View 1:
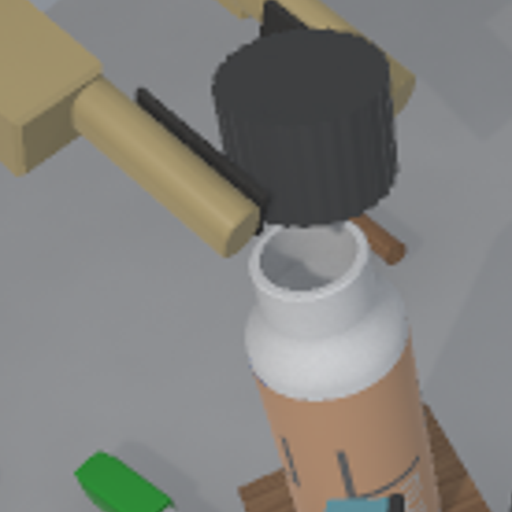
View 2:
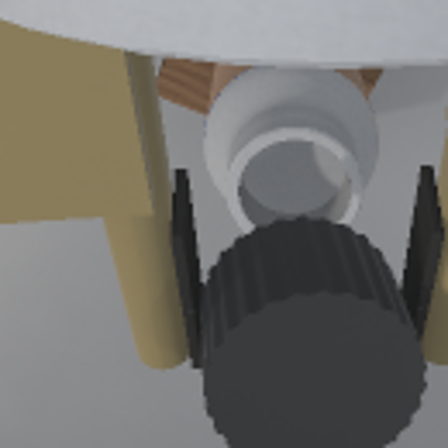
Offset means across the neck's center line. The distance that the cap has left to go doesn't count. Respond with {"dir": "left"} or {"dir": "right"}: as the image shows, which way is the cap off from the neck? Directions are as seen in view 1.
{"dir": "right"}
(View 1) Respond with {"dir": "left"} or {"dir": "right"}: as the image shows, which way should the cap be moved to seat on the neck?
{"dir": "left"}
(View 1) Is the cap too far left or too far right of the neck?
right
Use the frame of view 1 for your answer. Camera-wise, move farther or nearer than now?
Farther
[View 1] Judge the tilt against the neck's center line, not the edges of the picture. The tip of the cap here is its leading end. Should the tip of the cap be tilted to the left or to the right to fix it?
The tip should be tilted to the right.
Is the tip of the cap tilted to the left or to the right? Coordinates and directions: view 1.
The tip is tilted to the left.
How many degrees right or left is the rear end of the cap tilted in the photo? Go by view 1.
4° right.
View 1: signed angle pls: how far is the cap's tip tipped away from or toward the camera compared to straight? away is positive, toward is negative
-3°
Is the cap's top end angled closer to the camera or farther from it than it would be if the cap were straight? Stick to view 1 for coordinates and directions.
It's angled farther from the camera.
